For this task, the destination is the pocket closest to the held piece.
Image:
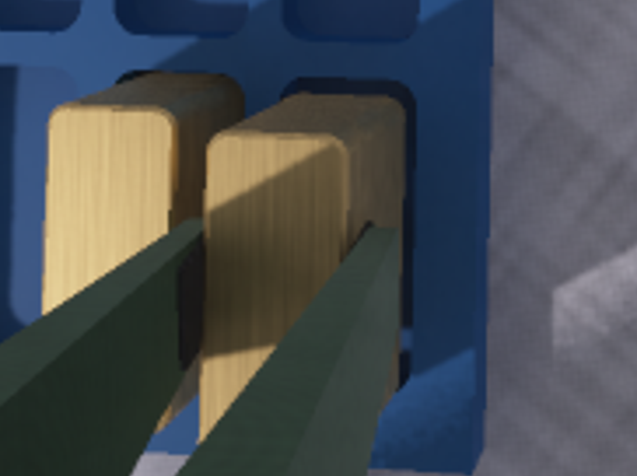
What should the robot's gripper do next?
It's lined up and straight, so slide it straight in.
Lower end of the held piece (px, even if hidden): x=341, y=244
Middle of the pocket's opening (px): x=344, y=234
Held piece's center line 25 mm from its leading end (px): x=281, y=300
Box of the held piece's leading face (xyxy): [280, 96, 402, 395]
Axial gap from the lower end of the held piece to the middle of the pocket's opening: 0.0031 m
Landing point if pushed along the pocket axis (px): x=347, y=238
